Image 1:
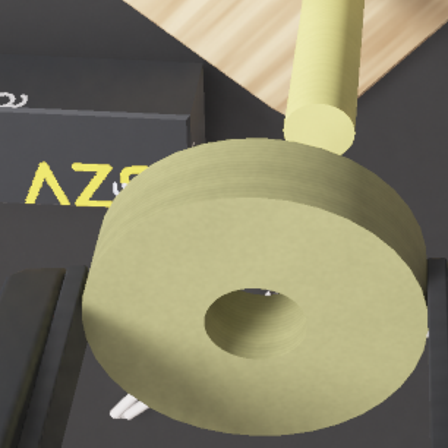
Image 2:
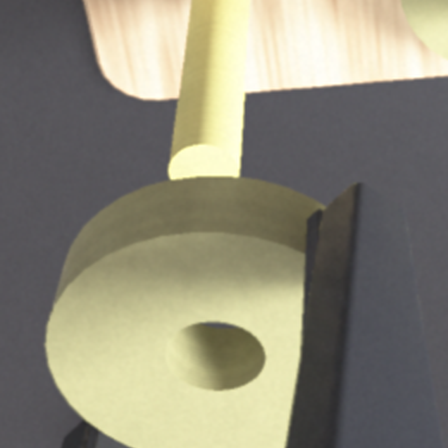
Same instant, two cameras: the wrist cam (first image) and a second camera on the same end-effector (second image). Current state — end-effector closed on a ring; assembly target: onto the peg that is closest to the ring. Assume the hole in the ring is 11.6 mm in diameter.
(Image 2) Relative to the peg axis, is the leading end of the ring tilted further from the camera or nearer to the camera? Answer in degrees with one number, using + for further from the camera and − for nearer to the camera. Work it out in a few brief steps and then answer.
If it were straight, the ring would be seen about 47° from end-on
It's seen about 47° from end-on
Its tail end leans 47 - 47 = 0°
Final answer: 0

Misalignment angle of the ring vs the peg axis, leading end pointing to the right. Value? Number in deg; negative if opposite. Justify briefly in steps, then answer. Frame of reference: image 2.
Leading end at [223, 295]
10 mm back along its center line: [215, 360]
If it were straight, that would be at [218, 361]
The difference has a component of 3.6 px to the left
At about 8.73 px/mm, that's 3.6 / 8.73 = 0.4 mm
Its tail end leans asin(0.4 / 10) = 2° that way, so its leading end points to the right
Final answer: 2

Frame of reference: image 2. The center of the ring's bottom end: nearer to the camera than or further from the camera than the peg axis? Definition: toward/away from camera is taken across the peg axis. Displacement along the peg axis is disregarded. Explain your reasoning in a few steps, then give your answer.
Image 2: leading end at [223, 295], peg at [204, 171]
Image 1: leading end at [263, 260], peg at [319, 132]
Let g be the gap along the axis, d the offset away from image 2's camera, and s the offset to the right in image 2
s ≈ 3.8 mm
In image 2 it looks 14.6 mm out along the axis: 0.67 g + 0.74 d - 0.01 s = 14.6
In image 1 it looks 15.5 mm out along the axis: 0.64 g - 0.52 d - 0.57 s = 15.5
Solving: g = 25.2 mm, d = -3.0 mm
Final answer: nearer
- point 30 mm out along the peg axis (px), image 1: [300, 299]
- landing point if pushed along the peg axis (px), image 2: [232, 156]
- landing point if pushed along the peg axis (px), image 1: [283, 124]

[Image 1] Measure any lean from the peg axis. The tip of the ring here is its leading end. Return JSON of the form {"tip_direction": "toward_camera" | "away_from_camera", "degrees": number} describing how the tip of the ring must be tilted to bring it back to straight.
{"tip_direction": "away_from_camera", "degrees": 2}

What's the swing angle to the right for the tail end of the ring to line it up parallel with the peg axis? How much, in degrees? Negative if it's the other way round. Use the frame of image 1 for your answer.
-1
